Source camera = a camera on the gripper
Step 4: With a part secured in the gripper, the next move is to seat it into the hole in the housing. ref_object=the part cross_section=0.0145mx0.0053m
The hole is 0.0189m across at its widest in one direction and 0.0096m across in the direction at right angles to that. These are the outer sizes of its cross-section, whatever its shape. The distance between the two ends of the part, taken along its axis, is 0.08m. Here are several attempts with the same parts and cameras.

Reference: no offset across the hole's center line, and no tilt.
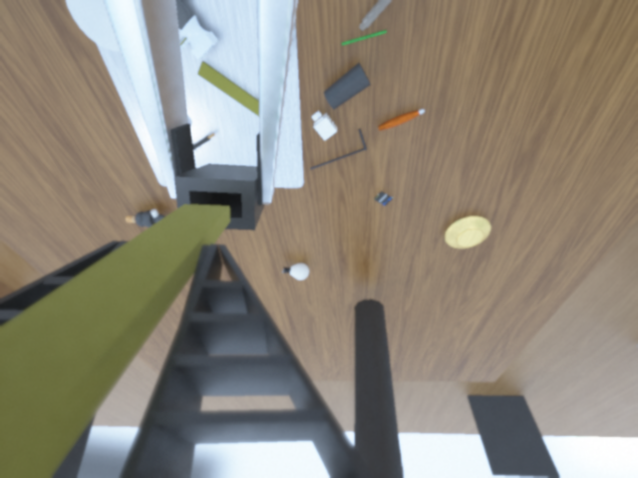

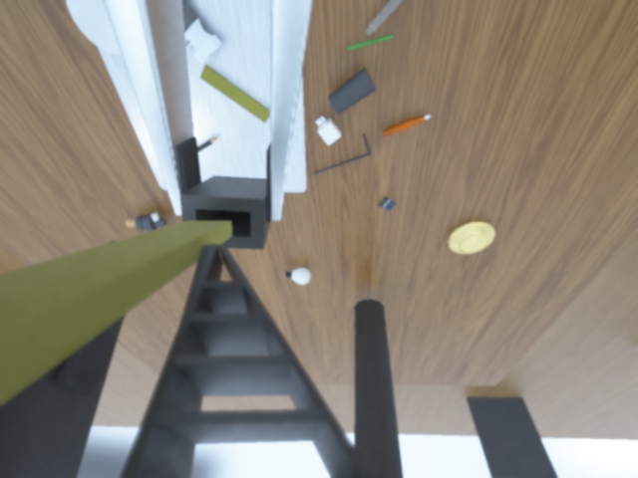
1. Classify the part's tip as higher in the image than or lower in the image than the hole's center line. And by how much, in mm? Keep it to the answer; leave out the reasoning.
0 mm
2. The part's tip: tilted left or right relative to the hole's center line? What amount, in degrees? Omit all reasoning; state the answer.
0°
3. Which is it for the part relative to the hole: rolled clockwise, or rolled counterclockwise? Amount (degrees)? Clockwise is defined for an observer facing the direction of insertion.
counterclockwise, 2°
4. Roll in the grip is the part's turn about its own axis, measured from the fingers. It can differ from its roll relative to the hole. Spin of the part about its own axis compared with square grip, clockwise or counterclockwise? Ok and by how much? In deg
counterclockwise, 2°
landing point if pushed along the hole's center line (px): [213, 224]

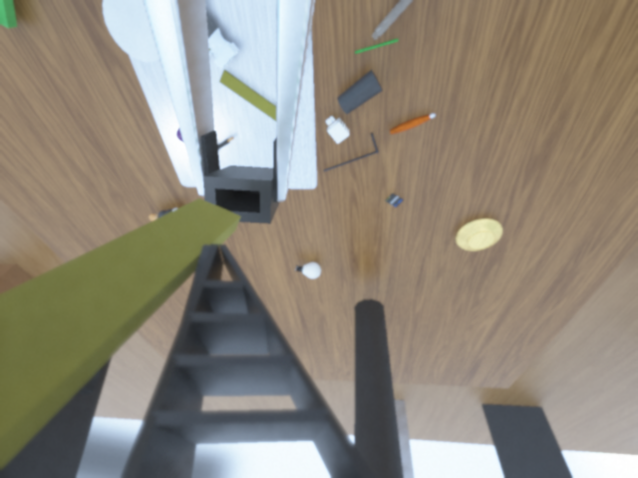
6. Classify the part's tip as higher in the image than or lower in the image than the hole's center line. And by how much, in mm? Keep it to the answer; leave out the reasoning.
higher, 2 mm
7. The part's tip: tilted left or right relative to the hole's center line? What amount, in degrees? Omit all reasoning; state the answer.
right, 3°
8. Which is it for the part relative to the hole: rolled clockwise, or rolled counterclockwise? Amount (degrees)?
clockwise, 21°
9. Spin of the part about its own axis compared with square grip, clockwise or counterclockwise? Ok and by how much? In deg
clockwise, 21°
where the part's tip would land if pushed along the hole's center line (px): [237, 196]

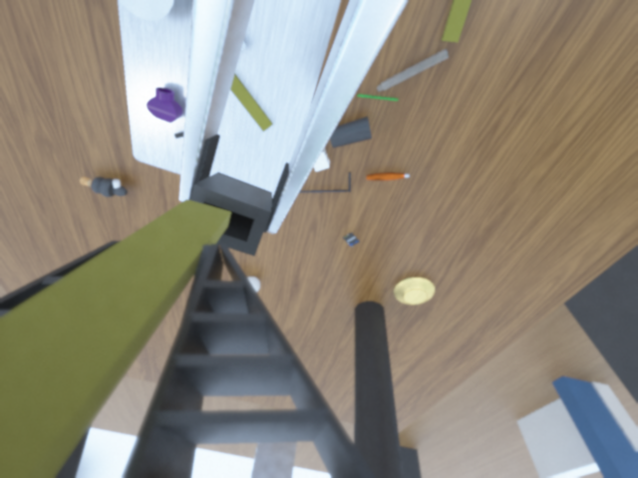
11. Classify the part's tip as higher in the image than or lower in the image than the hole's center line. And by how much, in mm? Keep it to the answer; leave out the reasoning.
higher, 6 mm
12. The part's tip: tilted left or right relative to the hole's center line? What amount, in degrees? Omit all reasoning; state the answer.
right, 3°
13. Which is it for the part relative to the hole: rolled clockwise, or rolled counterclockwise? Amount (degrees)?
counterclockwise, 4°
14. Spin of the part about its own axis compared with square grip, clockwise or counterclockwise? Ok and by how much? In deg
clockwise, 14°
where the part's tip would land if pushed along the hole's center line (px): [213, 207]

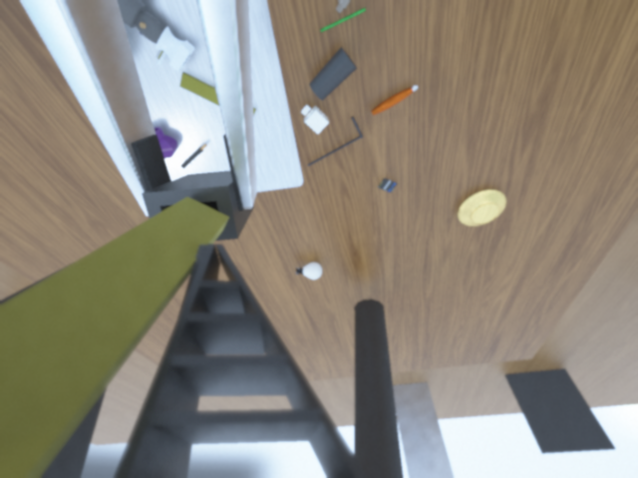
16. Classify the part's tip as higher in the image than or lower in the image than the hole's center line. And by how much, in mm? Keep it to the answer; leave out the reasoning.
higher, 2 mm
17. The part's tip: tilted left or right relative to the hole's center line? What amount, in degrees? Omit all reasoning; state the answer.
0°
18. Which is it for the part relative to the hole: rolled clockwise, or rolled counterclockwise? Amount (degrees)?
clockwise, 34°
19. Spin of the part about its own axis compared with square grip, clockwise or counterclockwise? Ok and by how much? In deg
clockwise, 26°
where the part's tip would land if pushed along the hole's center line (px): [207, 212]

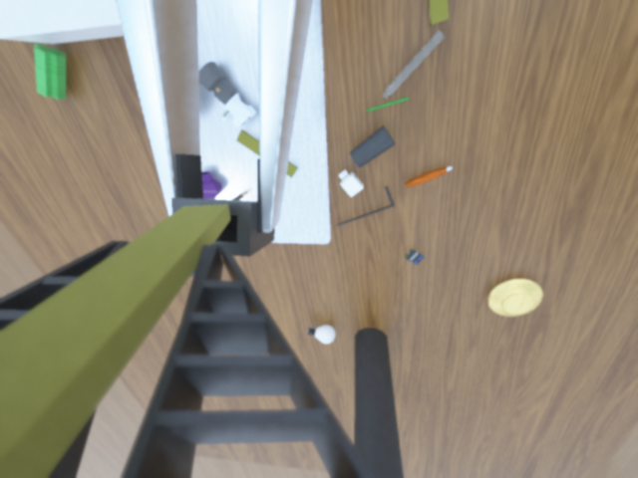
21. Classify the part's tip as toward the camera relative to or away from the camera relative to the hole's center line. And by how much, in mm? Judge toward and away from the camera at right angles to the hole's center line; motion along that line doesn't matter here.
toward, 2 mm
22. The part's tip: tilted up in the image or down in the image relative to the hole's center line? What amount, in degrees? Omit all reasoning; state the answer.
up, 14°
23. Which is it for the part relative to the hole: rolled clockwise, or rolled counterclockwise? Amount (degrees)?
counterclockwise, 6°
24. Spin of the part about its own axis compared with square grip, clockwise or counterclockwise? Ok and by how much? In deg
counterclockwise, 6°
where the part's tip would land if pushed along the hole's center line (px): [212, 212]

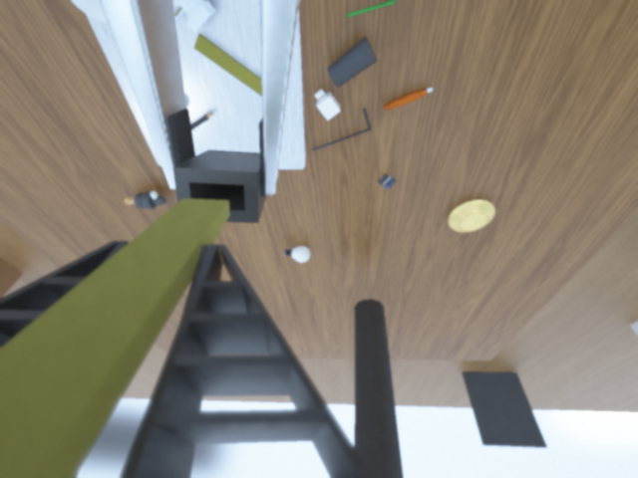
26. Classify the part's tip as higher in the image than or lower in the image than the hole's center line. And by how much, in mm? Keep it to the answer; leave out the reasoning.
lower, 1 mm
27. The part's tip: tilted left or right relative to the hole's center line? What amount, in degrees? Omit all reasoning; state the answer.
0°
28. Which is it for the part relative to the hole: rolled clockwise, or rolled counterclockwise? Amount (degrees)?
0°
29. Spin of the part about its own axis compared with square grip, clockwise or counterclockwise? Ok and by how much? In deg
0°
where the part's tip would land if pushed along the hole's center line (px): [213, 199]

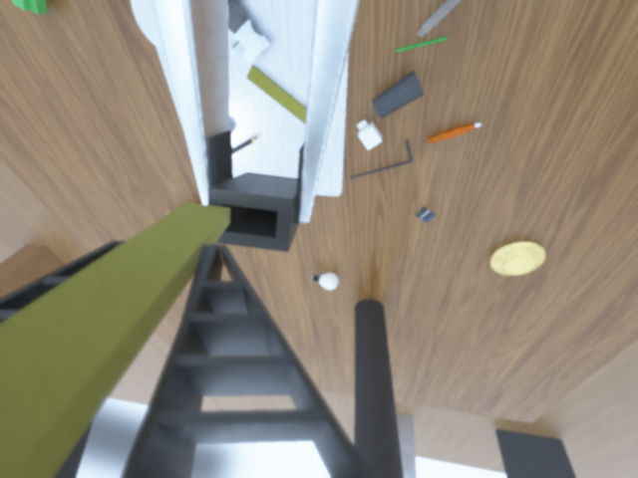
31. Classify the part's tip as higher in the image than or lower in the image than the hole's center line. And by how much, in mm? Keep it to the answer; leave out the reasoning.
higher, 3 mm
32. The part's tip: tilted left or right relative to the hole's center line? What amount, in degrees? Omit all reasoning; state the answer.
left, 8°
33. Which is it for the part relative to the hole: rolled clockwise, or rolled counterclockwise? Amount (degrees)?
clockwise, 2°
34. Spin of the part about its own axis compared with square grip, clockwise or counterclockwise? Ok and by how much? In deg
clockwise, 5°
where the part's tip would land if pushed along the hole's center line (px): [209, 212]
